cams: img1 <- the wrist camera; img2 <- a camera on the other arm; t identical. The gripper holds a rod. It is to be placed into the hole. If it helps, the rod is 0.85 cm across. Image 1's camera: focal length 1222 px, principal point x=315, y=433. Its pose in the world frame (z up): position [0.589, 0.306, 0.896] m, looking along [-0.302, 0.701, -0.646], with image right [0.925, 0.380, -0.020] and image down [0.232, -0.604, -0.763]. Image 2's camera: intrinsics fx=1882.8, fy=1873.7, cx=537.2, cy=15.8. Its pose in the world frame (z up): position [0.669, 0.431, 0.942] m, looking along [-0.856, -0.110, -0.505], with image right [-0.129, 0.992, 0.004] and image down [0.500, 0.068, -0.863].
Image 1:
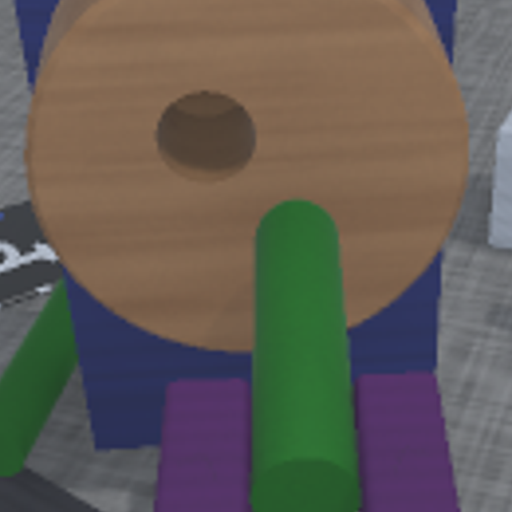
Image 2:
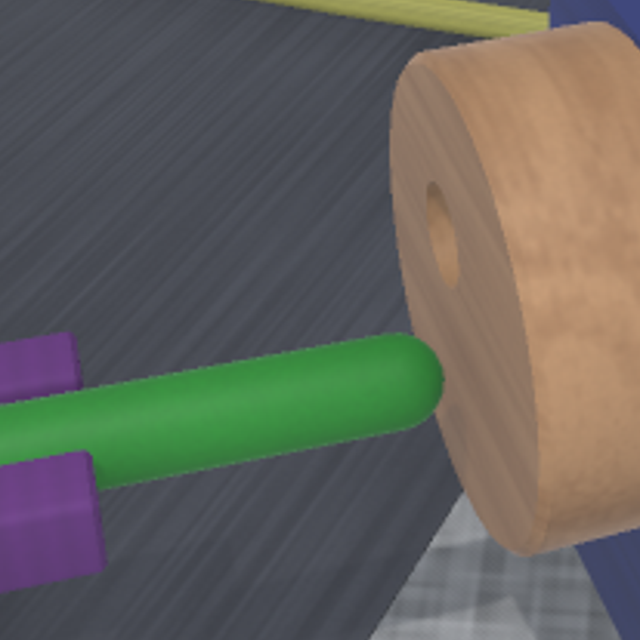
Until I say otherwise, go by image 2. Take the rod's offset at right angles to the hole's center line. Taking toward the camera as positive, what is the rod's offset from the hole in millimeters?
1.2 mm
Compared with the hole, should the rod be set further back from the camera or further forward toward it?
Further back
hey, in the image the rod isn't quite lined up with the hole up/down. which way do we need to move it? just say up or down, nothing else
up
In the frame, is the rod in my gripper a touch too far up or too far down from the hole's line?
down
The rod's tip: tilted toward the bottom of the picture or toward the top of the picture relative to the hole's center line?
down
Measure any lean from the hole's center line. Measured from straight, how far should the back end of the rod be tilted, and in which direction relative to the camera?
2.2°, toward the camera
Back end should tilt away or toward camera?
toward
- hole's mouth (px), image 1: x=206, y=138
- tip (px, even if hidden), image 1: x=296, y=220
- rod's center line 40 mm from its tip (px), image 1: x=305, y=484
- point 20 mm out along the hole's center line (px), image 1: x=209, y=243
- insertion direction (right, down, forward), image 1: [-0.08, -0.64, 0.76]
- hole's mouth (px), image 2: x=441, y=235
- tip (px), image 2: x=442, y=372
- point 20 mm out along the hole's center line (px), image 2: x=220, y=280
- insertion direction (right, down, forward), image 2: [0.94, -0.17, 0.29]
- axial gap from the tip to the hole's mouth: 2.8 mm
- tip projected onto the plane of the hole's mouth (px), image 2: x=472, y=365
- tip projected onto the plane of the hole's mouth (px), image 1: x=294, y=207
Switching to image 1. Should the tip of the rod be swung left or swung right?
It should be swung left.
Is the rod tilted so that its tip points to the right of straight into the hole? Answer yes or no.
yes
